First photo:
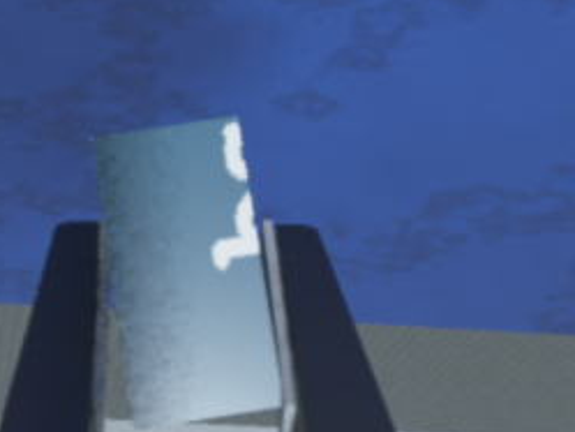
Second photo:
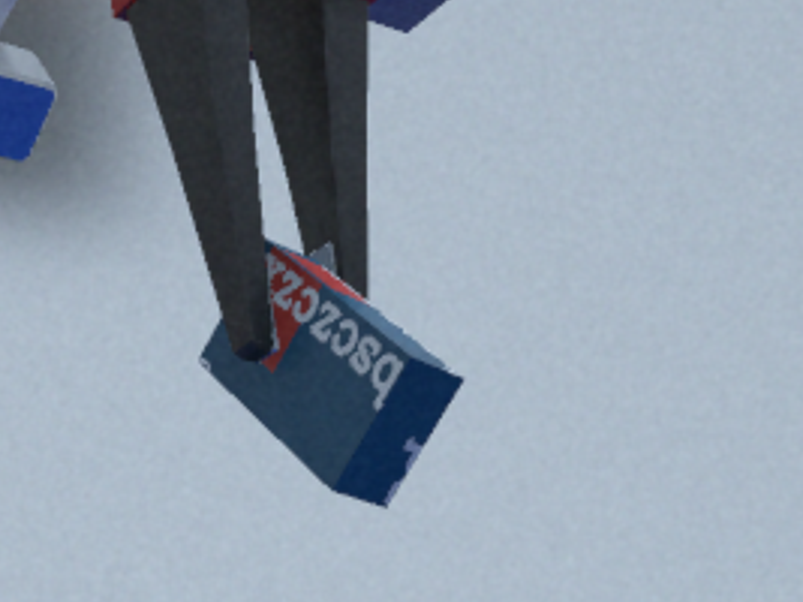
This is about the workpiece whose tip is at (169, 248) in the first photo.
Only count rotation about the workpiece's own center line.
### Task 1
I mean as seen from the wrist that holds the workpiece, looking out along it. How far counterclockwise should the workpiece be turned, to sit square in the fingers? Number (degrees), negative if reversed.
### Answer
-9
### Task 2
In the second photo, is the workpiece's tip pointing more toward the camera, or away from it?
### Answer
toward
